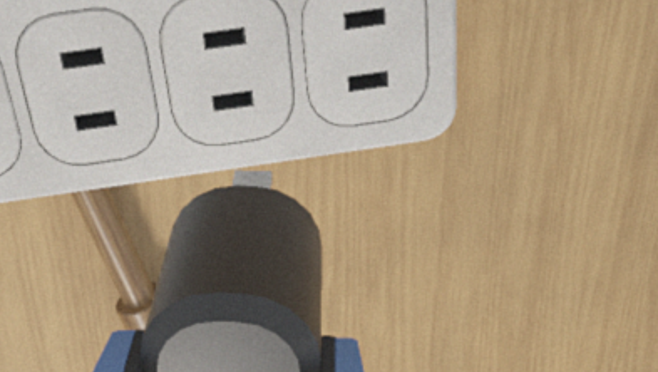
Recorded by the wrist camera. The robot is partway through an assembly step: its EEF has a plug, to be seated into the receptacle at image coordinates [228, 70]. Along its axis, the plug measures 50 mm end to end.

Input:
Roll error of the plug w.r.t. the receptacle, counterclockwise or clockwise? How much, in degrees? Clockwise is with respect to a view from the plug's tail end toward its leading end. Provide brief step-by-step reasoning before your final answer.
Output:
Across its leading end, its midline runs from (235, 206) to (272, 207)
Matched to the receptacle, that would run from (235, 208) to (272, 206)
So it's rolled about 6° clockwise
So: clockwise, 6 degrees
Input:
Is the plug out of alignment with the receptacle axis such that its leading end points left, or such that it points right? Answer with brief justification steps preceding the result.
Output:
Leading end at (253, 207)
30 mm back along its center line: (240, 303)
If it were straight, that would be at (275, 299)
The difference has a component of 34.4 px left
At about 6.82 px/mm, that's 34.4 / 6.82 = 5.0 mm
Its tail end leans asin(5.0 / 30) = 10° that way, so its leading end points right
So: right
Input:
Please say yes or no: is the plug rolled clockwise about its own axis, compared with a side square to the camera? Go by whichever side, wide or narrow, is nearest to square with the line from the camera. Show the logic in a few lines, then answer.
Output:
Across its leading end, its midline runs from (235, 206) to (272, 207)
Square to the camera, that would run from (235, 204) to (271, 209)
So it's rolled about 7° counterclockwise
So: no
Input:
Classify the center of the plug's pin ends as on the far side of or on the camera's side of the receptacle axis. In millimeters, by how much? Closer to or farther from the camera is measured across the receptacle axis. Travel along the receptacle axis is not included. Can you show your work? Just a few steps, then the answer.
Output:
Leading end at (253, 207), receptacle at (228, 70)
Gap along the axis ≈ 36.2 mm
Pushed straight in, it lands at (235, 126)
Its miss has a component of 56.6 px away from the camera
Scale that way ≈ 4.79 px/mm
Offset = 56.6 / 4.79 = 11.8 mm
So: far side, 11.8 mm
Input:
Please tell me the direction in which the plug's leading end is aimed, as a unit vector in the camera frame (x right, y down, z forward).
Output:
[0.04, -0.55, 0.83]
